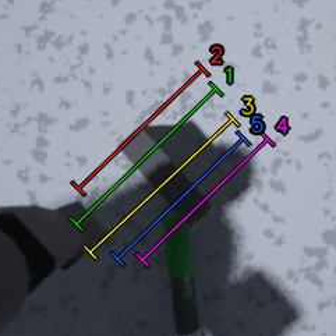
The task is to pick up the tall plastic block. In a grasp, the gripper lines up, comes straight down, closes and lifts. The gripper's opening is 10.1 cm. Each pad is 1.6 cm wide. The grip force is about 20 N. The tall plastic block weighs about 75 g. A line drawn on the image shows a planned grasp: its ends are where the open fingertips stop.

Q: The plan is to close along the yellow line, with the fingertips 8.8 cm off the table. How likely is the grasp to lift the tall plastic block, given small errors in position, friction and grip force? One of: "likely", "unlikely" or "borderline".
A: unlikely
